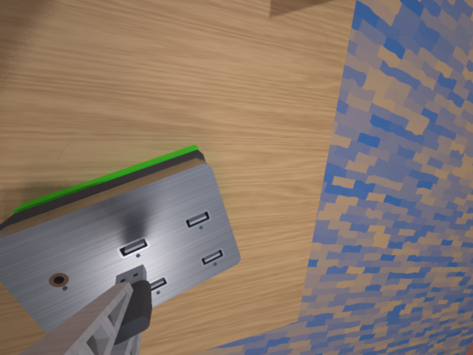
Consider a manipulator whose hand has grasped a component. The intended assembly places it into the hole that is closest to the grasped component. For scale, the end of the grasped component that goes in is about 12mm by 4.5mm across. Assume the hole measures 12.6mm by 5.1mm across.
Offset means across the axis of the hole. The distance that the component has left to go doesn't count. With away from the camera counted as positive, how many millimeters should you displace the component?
-5.0 mm
